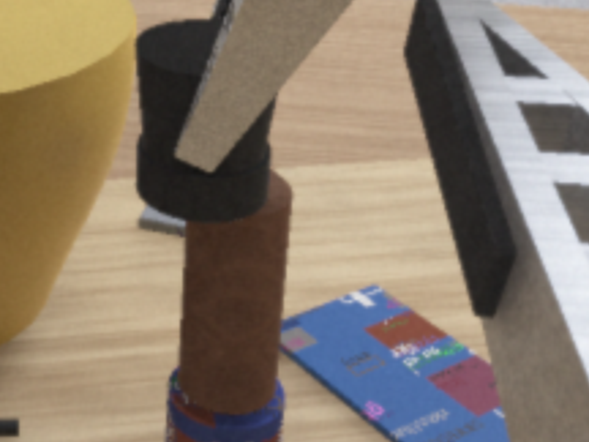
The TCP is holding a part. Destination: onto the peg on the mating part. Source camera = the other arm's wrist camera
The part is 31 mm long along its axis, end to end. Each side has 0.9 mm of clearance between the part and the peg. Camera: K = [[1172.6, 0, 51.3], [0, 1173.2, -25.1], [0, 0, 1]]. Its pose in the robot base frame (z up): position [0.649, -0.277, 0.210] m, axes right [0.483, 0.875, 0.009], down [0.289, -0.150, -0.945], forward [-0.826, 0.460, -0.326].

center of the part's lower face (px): (201, 189)
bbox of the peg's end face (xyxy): [196, 160, 284, 202]
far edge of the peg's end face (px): (241, 160)
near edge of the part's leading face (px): (198, 223)
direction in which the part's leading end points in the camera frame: [-0.01, 0.95, 0.33]
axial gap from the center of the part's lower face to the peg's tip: 0 mm
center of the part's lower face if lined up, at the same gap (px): (240, 180)
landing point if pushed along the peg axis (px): (201, 190)
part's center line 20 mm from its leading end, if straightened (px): (206, 99)
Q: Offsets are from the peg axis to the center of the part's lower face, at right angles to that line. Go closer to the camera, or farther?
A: Farther.
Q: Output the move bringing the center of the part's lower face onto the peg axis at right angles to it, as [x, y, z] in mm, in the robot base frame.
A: [0.5, 9.5, 0.0]
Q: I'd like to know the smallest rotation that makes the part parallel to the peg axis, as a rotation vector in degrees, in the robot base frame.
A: [0, 0, 0]
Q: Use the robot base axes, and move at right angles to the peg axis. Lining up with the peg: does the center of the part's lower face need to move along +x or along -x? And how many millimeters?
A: 1 mm +x
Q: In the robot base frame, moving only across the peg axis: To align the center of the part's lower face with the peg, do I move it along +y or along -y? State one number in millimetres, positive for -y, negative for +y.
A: -9
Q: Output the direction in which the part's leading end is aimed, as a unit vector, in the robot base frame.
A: [0.00, 0.00, -1.00]
